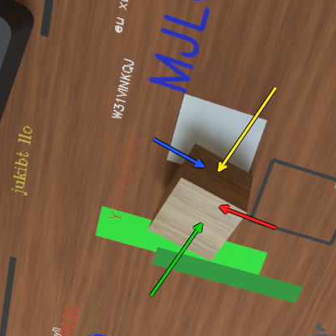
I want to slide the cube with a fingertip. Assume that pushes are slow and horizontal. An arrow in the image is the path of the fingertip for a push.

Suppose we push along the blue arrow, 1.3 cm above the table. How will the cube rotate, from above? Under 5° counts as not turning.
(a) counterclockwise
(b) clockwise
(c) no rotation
b

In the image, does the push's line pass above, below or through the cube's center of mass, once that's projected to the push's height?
Above it

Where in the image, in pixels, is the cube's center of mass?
(203, 201)

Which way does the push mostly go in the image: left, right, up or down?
right

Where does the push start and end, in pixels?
From (154, 139) to (202, 166)
